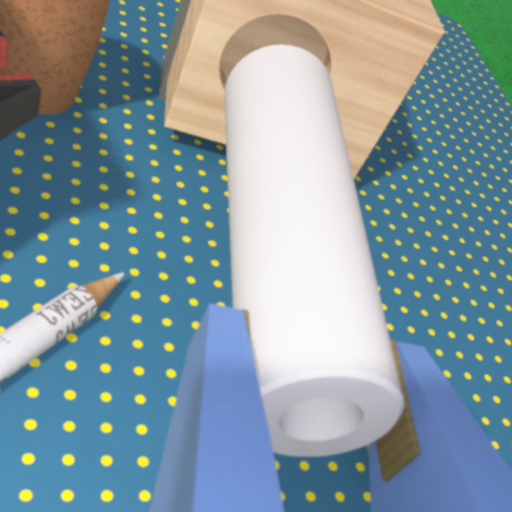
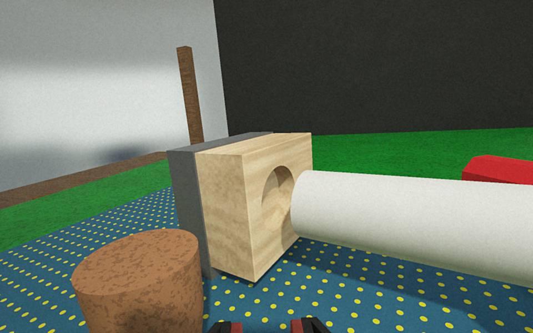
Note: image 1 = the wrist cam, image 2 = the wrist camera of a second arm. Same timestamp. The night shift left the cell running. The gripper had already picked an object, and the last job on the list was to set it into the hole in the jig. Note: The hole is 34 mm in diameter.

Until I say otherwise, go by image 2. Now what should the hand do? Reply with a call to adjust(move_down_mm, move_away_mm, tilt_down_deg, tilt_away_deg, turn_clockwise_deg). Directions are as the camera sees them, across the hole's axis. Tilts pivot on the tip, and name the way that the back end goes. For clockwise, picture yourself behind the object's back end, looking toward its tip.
adjust(-0.2, -0.1, 0, 0, 0)
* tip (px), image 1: x=278, y=96
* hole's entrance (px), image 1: x=275, y=70
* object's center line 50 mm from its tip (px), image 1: x=294, y=213
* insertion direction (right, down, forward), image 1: [-0.07, -0.78, 0.62]
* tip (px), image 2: x=305, y=203
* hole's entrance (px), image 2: x=280, y=199
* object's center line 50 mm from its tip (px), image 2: x=431, y=221
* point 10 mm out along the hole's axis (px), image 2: x=298, y=201
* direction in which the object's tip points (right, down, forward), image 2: [-0.83, -0.06, 0.55]
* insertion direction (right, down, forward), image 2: [-0.83, -0.06, 0.55]
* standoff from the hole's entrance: 1.40 cm
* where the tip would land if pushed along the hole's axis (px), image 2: x=280, y=199
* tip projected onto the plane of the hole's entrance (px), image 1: x=275, y=70
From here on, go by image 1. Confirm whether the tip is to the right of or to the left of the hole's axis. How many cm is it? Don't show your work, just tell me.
left, 0.01 cm
